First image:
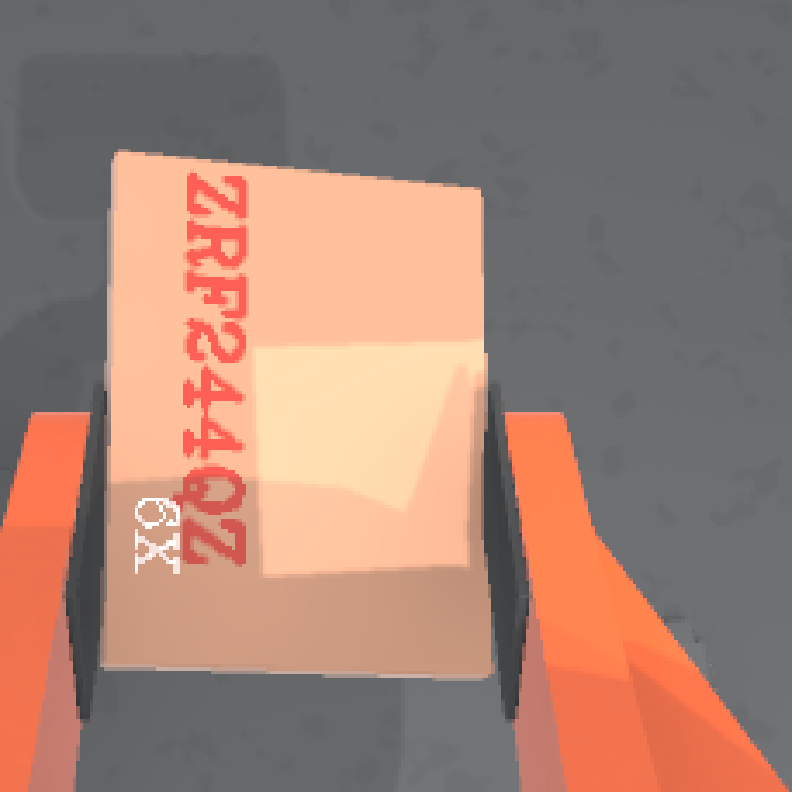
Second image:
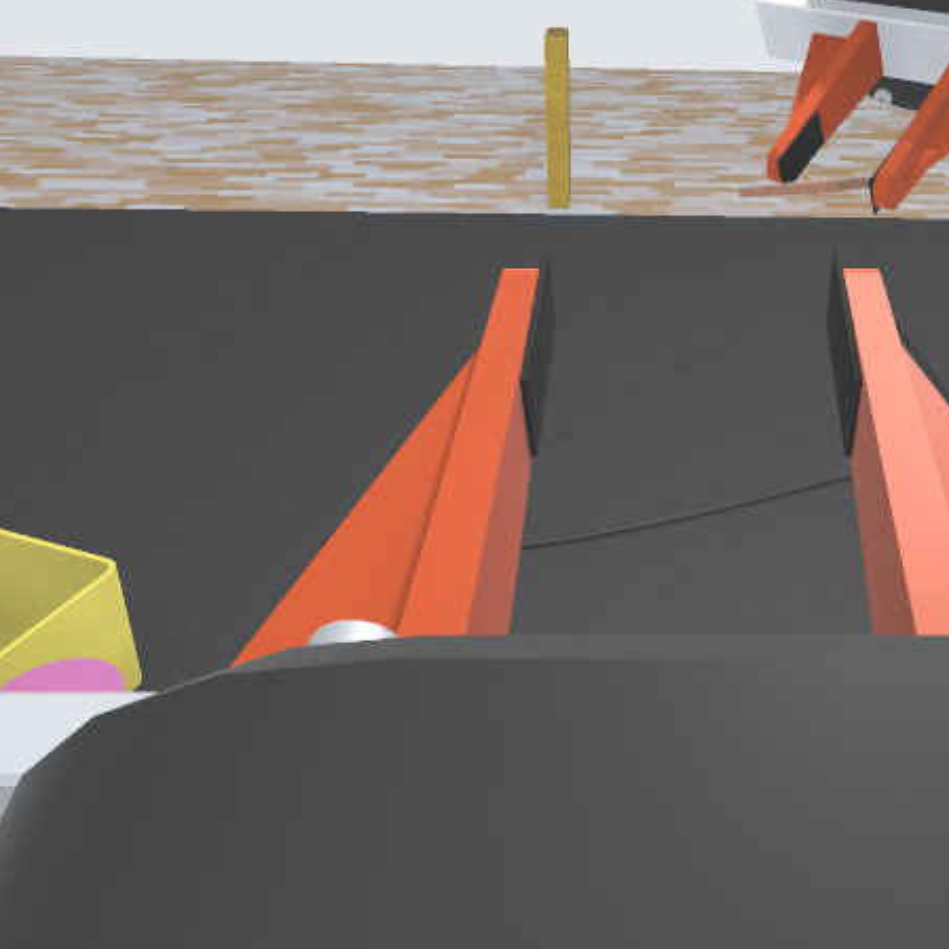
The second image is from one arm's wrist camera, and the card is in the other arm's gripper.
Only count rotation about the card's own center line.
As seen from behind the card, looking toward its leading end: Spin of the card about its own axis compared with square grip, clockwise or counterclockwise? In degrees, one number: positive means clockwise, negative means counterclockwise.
+15
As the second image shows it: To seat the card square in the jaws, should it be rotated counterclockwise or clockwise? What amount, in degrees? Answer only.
15° clockwise
